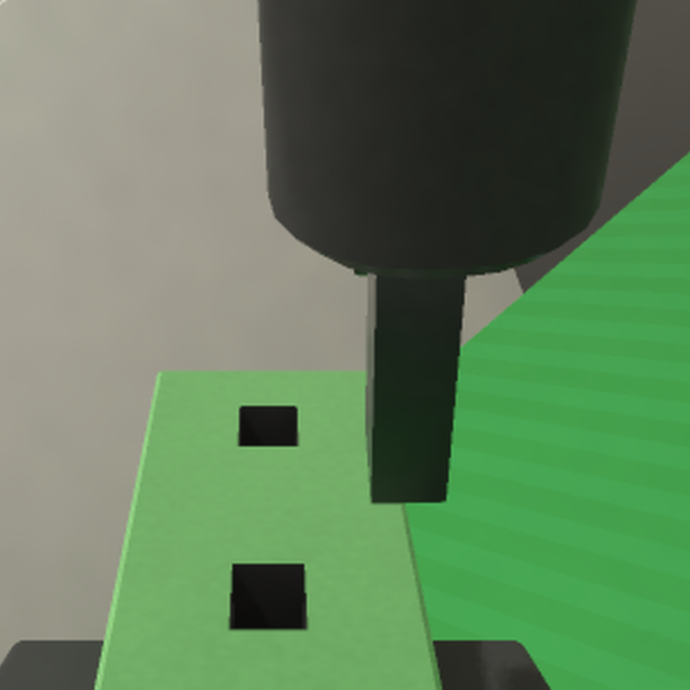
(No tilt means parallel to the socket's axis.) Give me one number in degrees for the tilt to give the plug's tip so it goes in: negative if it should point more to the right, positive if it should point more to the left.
+2°

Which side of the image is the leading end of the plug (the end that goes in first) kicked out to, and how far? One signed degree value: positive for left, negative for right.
-2°

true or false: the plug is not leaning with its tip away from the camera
false

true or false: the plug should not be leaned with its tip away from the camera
true

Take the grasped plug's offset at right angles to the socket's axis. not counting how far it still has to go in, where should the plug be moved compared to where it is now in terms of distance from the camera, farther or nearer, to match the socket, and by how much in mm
nearer, 1.2 mm

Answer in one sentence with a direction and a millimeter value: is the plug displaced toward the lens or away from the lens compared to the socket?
It is displaced 1.2 mm away from the lens.

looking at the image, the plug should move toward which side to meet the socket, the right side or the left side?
the left side

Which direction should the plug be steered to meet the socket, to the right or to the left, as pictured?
It should be steered to the left.

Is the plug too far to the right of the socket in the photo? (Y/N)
Y
